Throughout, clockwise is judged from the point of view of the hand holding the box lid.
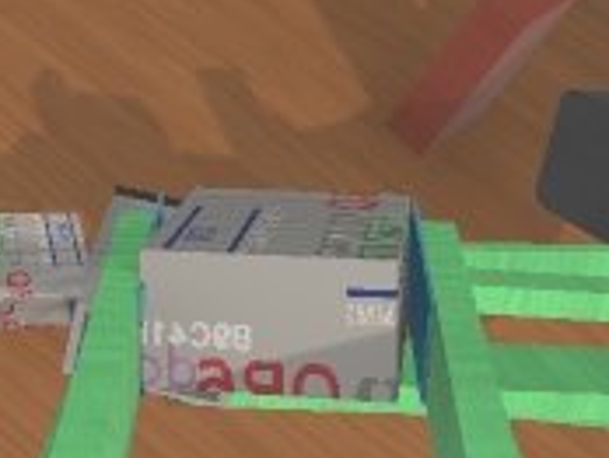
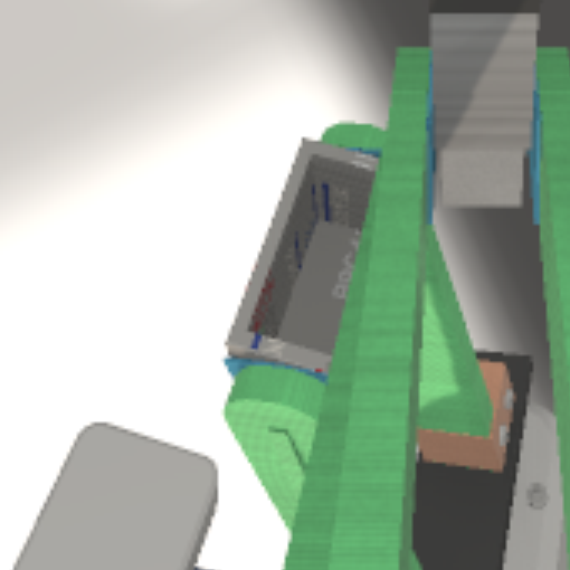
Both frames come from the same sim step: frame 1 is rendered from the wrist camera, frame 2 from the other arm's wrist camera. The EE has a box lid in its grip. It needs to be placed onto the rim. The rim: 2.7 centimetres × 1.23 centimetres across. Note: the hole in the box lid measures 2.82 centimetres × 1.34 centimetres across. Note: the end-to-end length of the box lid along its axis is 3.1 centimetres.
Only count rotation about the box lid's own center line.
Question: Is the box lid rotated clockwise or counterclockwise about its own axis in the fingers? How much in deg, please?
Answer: counterclockwise, 2.1°
